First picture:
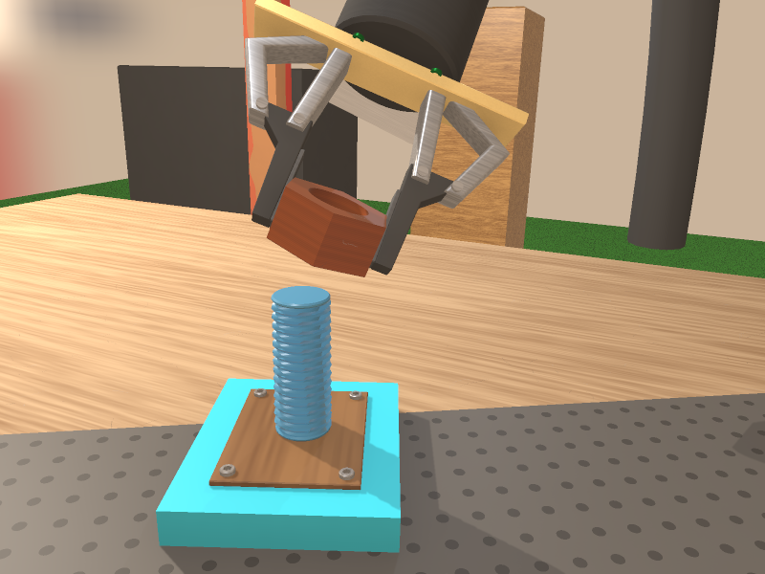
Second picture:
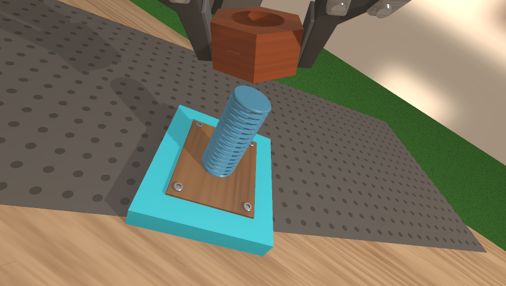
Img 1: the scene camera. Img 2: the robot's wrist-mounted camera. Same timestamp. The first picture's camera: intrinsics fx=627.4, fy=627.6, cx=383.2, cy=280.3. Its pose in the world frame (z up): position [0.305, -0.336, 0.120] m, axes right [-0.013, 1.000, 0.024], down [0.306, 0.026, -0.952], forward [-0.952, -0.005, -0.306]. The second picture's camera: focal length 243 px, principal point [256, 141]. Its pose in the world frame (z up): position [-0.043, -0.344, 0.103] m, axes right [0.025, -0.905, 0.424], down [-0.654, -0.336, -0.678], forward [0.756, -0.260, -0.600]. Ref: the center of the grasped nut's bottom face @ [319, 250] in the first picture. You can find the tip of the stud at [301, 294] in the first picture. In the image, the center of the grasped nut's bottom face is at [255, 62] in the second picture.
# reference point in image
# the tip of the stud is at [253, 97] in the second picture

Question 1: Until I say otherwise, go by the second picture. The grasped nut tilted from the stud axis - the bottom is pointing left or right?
Right

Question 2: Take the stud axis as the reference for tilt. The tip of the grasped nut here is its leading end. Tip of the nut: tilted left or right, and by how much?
Right by 21°
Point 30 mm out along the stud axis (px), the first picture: [299, 219]
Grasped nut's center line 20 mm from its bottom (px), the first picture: [338, 202]
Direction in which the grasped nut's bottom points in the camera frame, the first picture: [-0.39, 0.88, 0.28]
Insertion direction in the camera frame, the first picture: [-0.02, 0.95, 0.31]
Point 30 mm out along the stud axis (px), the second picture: [279, 48]
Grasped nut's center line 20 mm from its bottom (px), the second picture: [257, 19]
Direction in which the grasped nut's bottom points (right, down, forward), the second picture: [-0.07, 0.75, 0.66]
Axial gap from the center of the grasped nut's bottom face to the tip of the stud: 18 mm
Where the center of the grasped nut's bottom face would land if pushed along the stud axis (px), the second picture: [240, 91]
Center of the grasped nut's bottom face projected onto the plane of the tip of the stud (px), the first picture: [319, 295]

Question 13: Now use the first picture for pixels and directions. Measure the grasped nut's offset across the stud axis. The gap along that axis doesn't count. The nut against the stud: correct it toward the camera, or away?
away

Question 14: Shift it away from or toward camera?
Away
